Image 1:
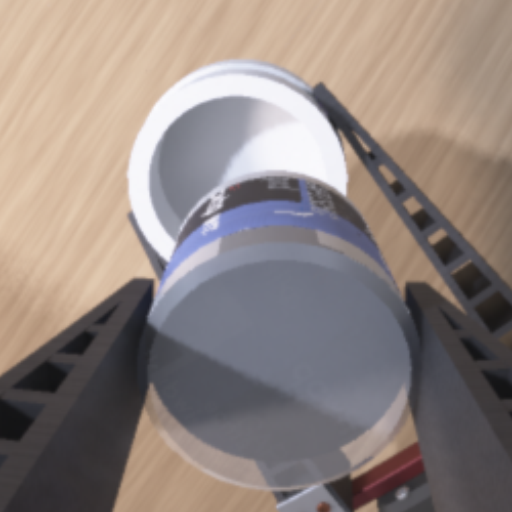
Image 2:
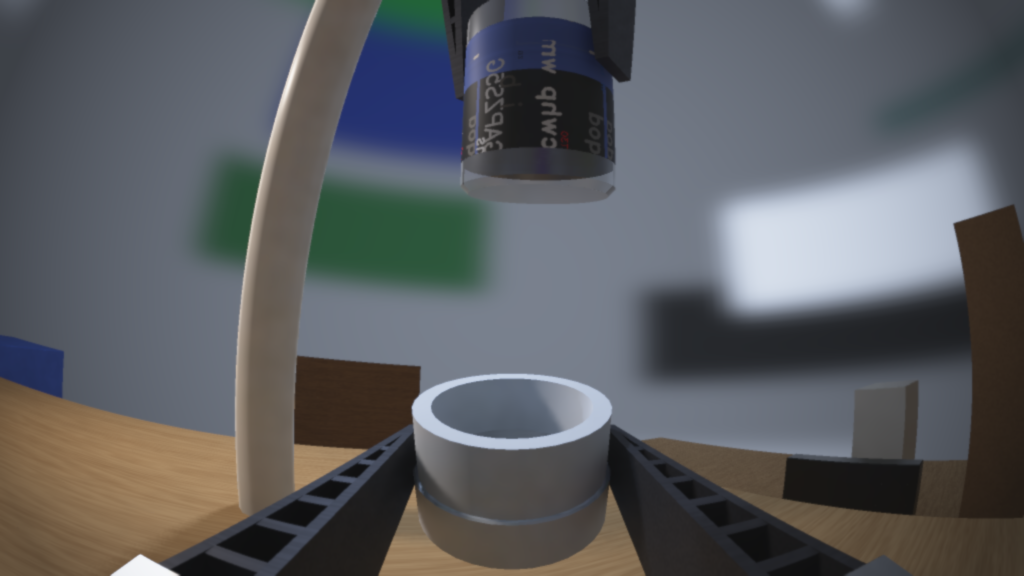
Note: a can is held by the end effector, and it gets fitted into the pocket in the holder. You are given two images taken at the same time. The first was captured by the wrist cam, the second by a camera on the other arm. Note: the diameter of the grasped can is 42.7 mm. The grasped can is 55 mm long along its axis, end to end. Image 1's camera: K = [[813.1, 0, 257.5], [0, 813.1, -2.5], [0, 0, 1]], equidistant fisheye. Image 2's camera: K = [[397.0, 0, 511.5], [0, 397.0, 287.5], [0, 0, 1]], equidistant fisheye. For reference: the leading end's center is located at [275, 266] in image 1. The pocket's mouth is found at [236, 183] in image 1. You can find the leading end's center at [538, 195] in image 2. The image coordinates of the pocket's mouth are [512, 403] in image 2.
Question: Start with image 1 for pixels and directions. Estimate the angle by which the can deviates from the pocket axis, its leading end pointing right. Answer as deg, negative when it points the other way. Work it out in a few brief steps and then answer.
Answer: Leading end at [275, 266]
50 mm back along its center line: [279, 368]
If it were straight, that would be at [273, 369]
The difference has a component of 5.8 px right
At about 6.62 px/mm, that's 5.8 / 6.62 = 0.9 mm
Its tail end leans asin(0.9 / 50) = 1° that way, so its leading end points left
Answer: -1

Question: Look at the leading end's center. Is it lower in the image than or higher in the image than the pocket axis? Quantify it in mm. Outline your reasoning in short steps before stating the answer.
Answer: Leading end at [275, 266], pocket at [236, 183]
Gap along the axis ≈ 62.8 mm
Pushed straight in, it lands at [275, 195]
Its miss has a component of 11.4 px down in the image
Scale that way ≈ 3.39 px/mm
Offset = 11.4 / 3.39 = 3.4 mm
Answer: lower, 3.4 mm

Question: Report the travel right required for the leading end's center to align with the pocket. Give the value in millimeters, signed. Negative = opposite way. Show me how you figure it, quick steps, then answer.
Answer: Leading end at [275, 266], pocket at [236, 183]
Gap along the axis ≈ 62.8 mm
Pushed straight in, it lands at [275, 195]
Its miss has a component of 38.9 px right
Scale that way ≈ 3.51 px/mm
Offset = 38.9 / 3.51 = 11.1 mm
Answer: -11.1
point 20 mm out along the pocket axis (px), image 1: [233, 201]
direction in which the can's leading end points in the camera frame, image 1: [0.01, 0.01, 1.00]
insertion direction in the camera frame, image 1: [0.02, 0.00, 1.00]
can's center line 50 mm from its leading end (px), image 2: [538, 37]
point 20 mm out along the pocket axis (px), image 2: [512, 341]
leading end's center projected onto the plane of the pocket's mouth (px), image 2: [536, 414]
